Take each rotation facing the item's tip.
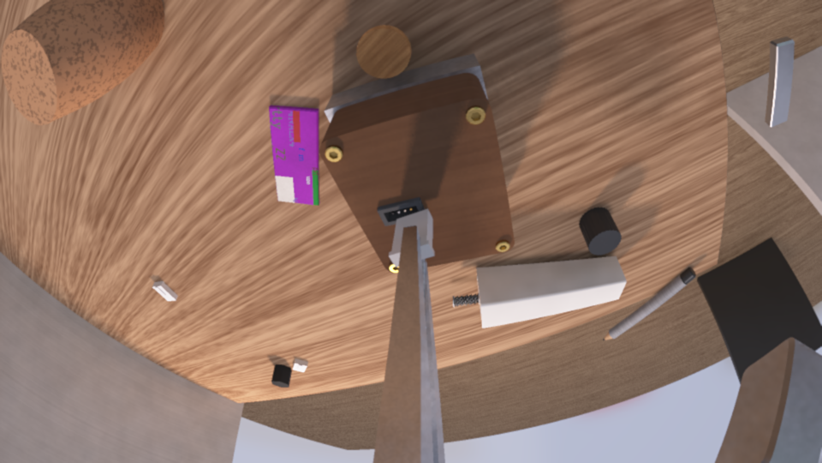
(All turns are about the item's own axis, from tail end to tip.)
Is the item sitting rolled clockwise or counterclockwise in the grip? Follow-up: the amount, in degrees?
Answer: clockwise, 13°

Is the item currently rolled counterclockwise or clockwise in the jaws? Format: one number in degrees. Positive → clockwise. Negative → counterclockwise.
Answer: 13
